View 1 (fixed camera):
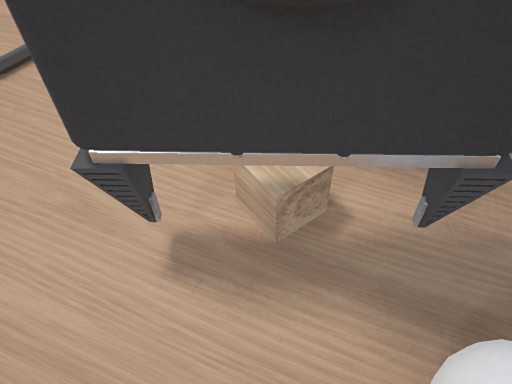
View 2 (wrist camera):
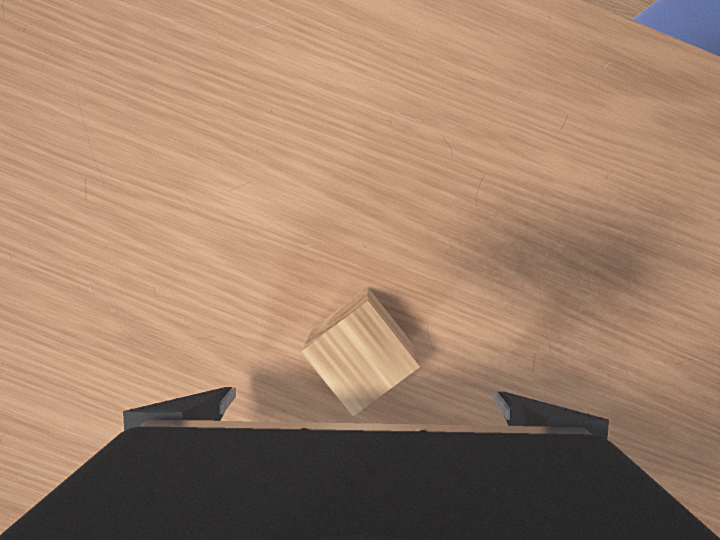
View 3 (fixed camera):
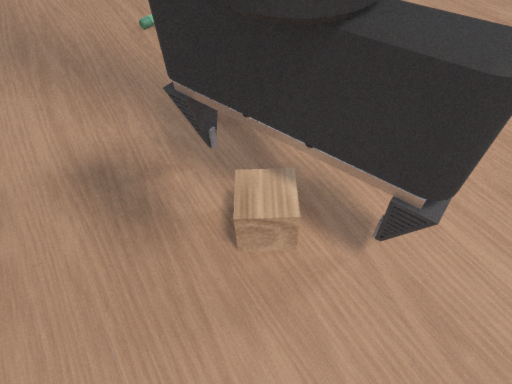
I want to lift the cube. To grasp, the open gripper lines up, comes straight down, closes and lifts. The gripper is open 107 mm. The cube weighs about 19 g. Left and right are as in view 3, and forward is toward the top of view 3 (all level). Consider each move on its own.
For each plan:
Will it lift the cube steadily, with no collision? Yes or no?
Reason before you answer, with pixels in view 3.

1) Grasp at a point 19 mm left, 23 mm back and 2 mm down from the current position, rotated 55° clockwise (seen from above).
Open fingertips: (244, 325) and (257, 151)
Their height above the table: 13 mm
Way in: clear.
The fingers overlap it by 19 mm from their tips.
Width at the pads: 31 mm
Once gripped, the pads press on it about 5° from head-on.
Weight: about 19 g
Center of mass: (265, 210), 7 mm horizontally from the middle of where it's gripped
The pads can hold that.
Answer: Yes

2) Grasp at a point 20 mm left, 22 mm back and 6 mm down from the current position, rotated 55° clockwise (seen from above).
Open fingertips: (242, 325) and (255, 154)
Their height above the table: 9 mm
Way in: clear.
The fingers overlap it by 22 mm from their tips.
Width at the pads: 31 mm
Once gripped, the pads press on it about 5° from head-on.
Weight: about 19 g
Center of mass: (265, 210), 9 mm horizontally from the middle of where it's gripped
The pads can hold that.
Answer: Yes

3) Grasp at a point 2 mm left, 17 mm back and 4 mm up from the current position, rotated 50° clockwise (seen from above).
Open fingertips: (276, 137) and (296, 307)
Their height above the table: 19 mm
Way in: clear.
The fingers overlap it by 12 mm from their tips.
Width at the pads: 31 mm
Once gripped, the pads press on it head-on.
Weight: about 19 g
Center of mass: (265, 210), 10 mm horizontally from the middle of where it's gripped
The pads can hold that.
Answer: Yes

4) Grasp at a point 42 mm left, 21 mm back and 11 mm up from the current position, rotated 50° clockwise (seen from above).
Open fingertips: (210, 133) and (198, 309)
Their height above the table: 27 mm
Way in: clear.
Between the pads: nothing. They close 12 mm to the side of it.
Answer: No

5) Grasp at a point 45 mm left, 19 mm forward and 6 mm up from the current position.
Open fingertips: (149, 121) and (283, 197)
Their height above the table: 21 mm
Way in: a finger hits the cube at (288, 185).
Answer: No
